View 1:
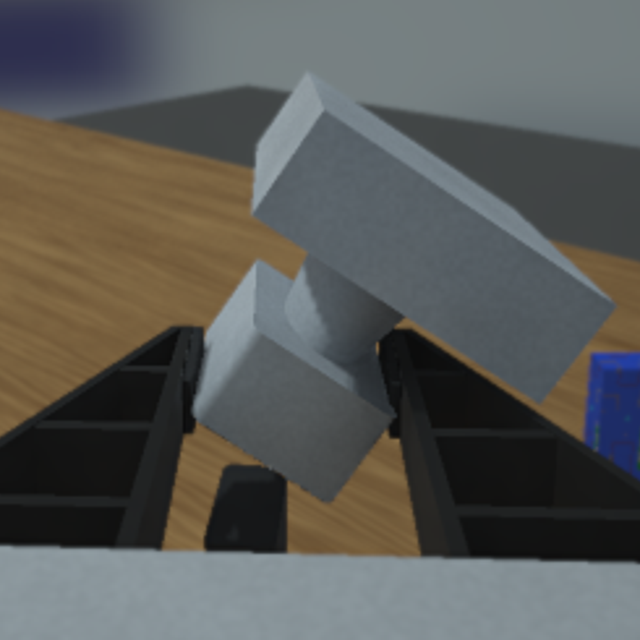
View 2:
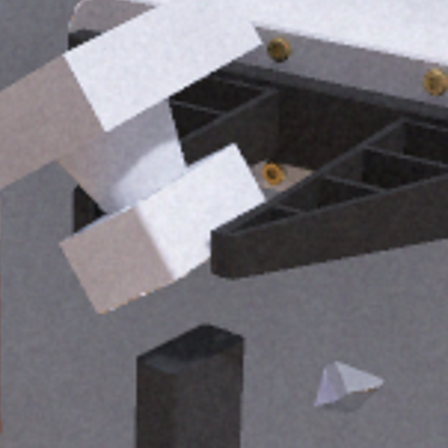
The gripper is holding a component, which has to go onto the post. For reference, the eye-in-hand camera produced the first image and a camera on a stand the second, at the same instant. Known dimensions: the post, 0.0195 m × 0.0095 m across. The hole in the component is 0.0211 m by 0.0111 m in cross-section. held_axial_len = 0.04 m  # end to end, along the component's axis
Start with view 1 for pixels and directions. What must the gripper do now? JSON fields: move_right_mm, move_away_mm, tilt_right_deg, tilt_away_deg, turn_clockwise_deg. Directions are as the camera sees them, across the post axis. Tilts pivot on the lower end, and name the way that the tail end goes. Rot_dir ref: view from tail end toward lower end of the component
{"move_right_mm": -2.0, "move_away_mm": 1.0, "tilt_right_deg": -34, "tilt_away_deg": -3, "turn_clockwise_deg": 5}
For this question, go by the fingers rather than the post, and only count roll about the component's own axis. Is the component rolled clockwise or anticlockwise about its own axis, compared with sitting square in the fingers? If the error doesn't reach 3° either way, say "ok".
ok
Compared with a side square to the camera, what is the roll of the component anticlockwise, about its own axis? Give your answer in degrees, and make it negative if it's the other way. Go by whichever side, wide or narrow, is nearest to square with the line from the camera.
13.6
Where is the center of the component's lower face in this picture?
(261, 410)
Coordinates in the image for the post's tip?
(248, 502)
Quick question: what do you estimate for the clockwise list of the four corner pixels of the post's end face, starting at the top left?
(224, 463), (288, 467), (275, 548), (202, 543)
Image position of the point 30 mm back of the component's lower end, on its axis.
(392, 229)
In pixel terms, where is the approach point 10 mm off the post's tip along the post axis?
(247, 437)
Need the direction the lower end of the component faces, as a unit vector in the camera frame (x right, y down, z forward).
[-0.55, 0.82, 0.18]
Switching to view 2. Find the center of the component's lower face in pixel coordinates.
(186, 263)
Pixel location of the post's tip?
(191, 348)
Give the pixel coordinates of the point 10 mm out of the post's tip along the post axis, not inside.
(192, 294)
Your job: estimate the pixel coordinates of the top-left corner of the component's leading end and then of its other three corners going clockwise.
(95, 317), (194, 249), (276, 211), (178, 280)
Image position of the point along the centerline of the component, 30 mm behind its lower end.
(100, 106)
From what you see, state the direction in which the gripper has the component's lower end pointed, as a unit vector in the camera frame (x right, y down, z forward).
[0.48, 0.88, 0.03]
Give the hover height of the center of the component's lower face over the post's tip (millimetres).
15 mm
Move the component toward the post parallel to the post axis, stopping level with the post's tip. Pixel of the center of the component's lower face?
(184, 343)
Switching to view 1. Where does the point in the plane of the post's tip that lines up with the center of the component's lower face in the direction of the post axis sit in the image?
(262, 507)
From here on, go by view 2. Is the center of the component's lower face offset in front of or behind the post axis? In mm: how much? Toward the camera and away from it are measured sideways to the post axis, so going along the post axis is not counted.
Behind, 2 mm
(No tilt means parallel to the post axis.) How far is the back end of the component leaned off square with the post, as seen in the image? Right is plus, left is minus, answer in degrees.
-30.3°
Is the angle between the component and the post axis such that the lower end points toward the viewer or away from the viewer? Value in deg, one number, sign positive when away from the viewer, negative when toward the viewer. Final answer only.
-17.0
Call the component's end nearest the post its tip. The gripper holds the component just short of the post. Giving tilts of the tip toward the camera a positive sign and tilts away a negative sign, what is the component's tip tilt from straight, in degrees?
+17.0°
